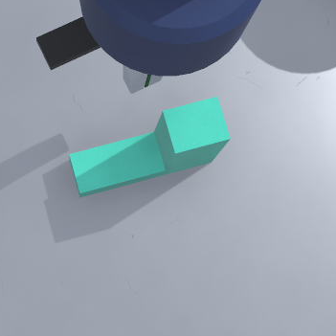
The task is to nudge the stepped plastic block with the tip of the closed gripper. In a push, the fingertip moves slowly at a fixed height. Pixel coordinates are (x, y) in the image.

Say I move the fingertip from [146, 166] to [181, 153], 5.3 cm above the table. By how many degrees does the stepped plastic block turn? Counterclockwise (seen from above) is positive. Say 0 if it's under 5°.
17
